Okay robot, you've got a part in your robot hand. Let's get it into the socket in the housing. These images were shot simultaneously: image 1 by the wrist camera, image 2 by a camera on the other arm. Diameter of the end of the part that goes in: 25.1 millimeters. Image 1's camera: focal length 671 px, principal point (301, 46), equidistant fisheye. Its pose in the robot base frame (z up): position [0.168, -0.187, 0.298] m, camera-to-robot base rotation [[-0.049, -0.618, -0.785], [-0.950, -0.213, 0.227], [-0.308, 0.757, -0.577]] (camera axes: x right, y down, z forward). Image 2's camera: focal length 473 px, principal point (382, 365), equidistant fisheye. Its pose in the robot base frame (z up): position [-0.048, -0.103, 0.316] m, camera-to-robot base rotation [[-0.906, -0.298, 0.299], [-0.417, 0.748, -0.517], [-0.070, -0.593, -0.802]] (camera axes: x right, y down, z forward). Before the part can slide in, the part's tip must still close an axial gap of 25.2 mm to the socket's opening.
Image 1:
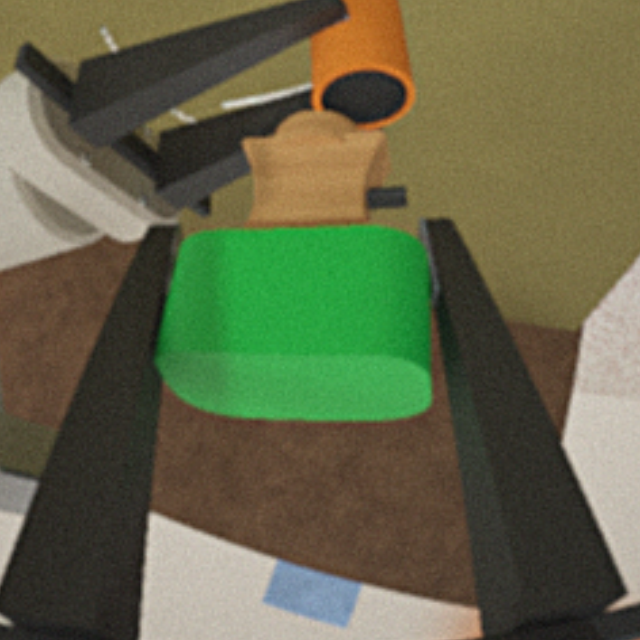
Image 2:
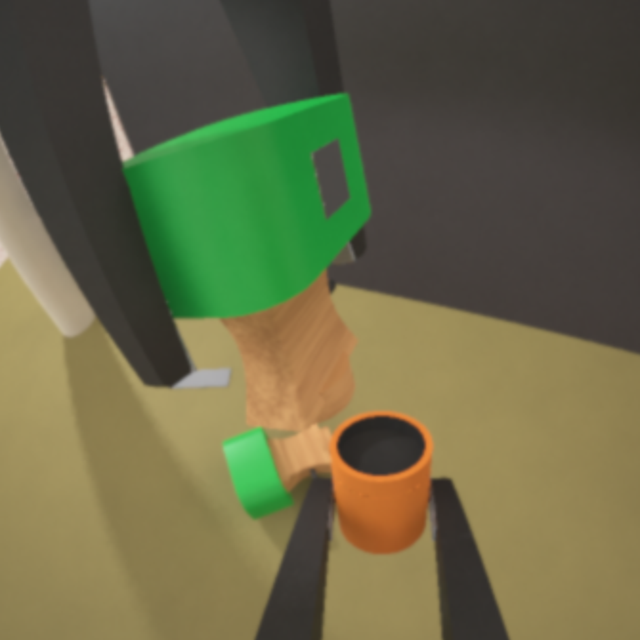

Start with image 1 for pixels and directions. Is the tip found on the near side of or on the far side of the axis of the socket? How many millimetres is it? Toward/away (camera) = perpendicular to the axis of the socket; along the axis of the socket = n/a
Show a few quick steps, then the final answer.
Image 1: tip at (319, 140), socket at (364, 98)
Image 2: tip at (311, 396), socket at (381, 443)
Let g be the gap along the axis, d the offset away from image 1's camera, and s the offset to the right in image 1
s ≈ -14.2 mm
In image 1 it looks 10.2 mm out along the axis: 0.78 g + 0.63 d + 0.03 s = 10.2
In image 2 it looks -18.9 mm across the axis (right is positive): 0.92 d + 0.39 s = -18.9
Solving: g = 25.4 mm, d = -14.5 mm
Answer: 14.5 mm to the near side

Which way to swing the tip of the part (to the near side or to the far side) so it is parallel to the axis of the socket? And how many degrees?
7° to the near side

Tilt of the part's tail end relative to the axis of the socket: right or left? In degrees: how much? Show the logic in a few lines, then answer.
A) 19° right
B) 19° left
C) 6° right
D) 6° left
Tip at (319, 140)
50 mm back along its center line: (303, 298)
If it were straight, that would be at (327, 308)
The difference has a component of 21.6 px left
At about 4.25 px/mm, that's 21.6 / 4.25 = 5.1 mm
Its tail end leans asin(5.1 / 50) = 6° that way, so its tip points right
Answer: D
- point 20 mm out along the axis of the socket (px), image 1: (369, 150)
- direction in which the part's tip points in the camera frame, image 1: [0.09, -0.64, 0.76]
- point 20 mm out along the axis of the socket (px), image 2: (380, 393)
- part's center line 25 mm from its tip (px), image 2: (286, 318)
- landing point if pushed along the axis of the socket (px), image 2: (320, 460)
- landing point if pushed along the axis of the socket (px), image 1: (316, 72)
